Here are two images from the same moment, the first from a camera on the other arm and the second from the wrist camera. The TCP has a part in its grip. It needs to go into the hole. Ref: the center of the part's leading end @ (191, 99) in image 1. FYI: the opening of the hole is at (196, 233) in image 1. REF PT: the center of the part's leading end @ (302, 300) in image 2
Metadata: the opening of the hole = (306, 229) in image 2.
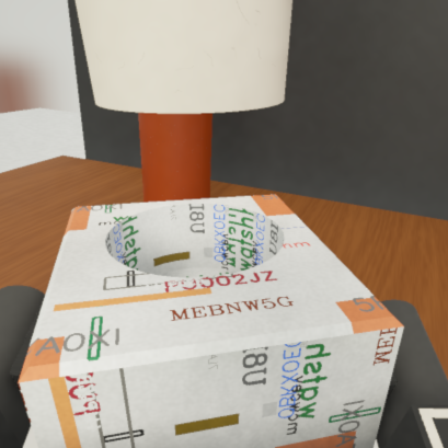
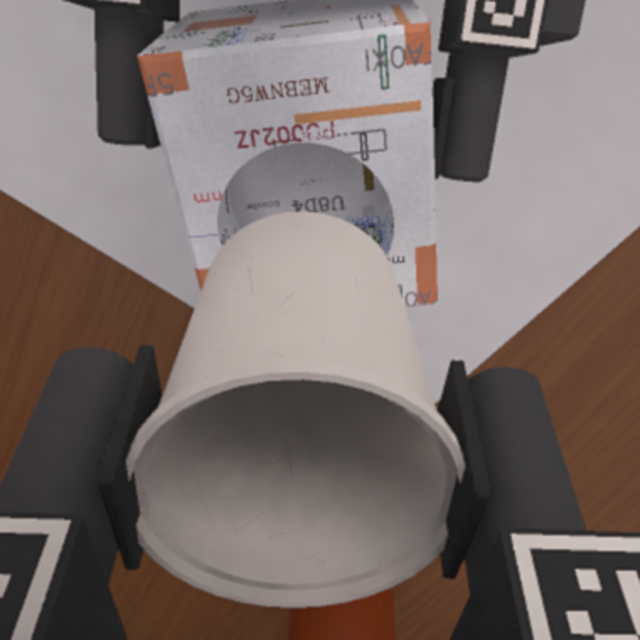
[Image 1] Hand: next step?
It's lined up and straight, so slide it straight in.
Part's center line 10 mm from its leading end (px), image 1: (188, 41)
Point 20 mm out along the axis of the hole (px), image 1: (193, 143)
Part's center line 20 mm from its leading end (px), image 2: (300, 365)
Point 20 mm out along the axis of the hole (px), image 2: (303, 273)
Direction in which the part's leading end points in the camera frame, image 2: [-0.04, -0.56, 0.83]
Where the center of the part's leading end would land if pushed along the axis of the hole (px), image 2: (306, 233)
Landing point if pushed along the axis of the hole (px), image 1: (196, 231)

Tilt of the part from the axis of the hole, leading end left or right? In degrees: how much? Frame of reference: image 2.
Left, 1°

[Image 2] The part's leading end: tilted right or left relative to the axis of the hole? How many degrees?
Left, 1°

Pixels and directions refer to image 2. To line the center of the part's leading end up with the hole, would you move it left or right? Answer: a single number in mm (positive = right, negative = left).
-0.1
